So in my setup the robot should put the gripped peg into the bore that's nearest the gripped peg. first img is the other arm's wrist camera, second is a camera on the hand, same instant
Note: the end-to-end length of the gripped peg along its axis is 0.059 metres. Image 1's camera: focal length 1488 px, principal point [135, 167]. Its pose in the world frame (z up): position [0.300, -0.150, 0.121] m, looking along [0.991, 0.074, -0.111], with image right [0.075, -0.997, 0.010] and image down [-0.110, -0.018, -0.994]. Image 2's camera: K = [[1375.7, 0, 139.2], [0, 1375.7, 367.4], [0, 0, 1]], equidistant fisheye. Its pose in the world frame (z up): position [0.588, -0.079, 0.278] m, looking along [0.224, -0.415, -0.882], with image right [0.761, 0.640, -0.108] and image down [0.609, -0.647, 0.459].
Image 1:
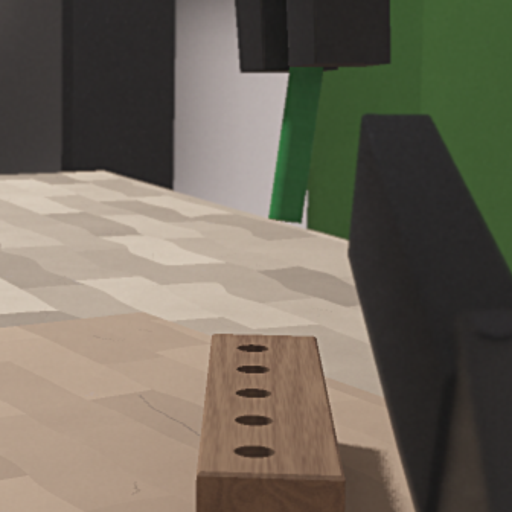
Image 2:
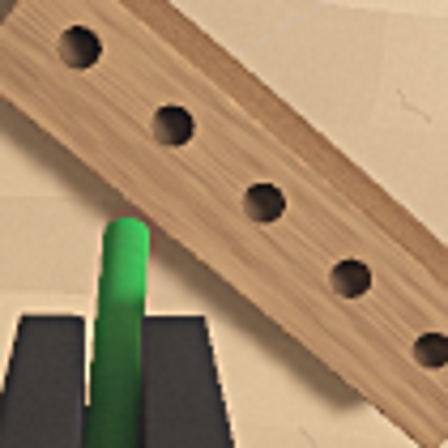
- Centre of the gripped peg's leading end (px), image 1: [285, 221]
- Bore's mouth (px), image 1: [253, 420]
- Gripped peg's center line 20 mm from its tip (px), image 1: [297, 130]
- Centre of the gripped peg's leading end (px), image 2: [126, 236]
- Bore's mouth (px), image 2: [172, 126]
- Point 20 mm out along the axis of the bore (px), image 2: [162, 160]
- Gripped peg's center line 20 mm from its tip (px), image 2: [120, 312]
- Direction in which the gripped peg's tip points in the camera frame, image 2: [0.04, -0.65, 0.76]
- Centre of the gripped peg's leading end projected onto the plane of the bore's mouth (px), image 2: [153, 149]
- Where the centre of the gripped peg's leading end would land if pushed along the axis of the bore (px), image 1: [280, 420]

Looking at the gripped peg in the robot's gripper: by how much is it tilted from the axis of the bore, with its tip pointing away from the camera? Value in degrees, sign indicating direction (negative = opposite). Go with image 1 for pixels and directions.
-11.5

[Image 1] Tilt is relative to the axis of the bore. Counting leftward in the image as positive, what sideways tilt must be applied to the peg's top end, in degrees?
6.9°

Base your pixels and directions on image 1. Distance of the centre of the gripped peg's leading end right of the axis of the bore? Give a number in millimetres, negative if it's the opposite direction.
5.9

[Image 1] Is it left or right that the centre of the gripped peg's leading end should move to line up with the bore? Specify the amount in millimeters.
Left, 5.9 mm

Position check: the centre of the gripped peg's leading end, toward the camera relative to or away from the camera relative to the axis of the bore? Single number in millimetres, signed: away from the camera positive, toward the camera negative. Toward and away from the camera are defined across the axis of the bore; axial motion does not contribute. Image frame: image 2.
5.5

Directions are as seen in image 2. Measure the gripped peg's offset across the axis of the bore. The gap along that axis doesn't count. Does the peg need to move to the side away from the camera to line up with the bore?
No

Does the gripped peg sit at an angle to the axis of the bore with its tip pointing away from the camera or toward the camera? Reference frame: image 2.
Toward

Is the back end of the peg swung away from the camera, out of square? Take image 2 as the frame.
Yes
